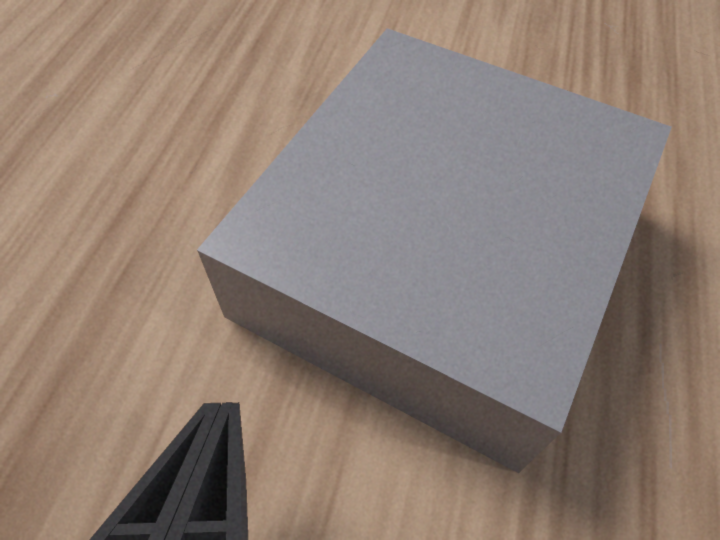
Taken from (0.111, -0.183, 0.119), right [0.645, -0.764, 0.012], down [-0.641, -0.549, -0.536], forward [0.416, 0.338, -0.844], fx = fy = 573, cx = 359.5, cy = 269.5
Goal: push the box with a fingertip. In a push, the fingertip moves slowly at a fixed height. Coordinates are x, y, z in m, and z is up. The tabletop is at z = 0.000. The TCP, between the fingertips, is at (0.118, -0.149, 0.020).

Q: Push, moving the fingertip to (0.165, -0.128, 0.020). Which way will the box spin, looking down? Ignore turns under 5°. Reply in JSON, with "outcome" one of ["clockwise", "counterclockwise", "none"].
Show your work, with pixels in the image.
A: The push goes from (225, 442) to (319, 213).
In the image, it goes mostly up.
The center of mass is at (444, 223). Projected to the push's height, it's at (448, 206).
The push's line passes left of the center of mass.
Pushing up, left of the center of mass, turns it clockwise.
Answer: {"outcome": "clockwise"}
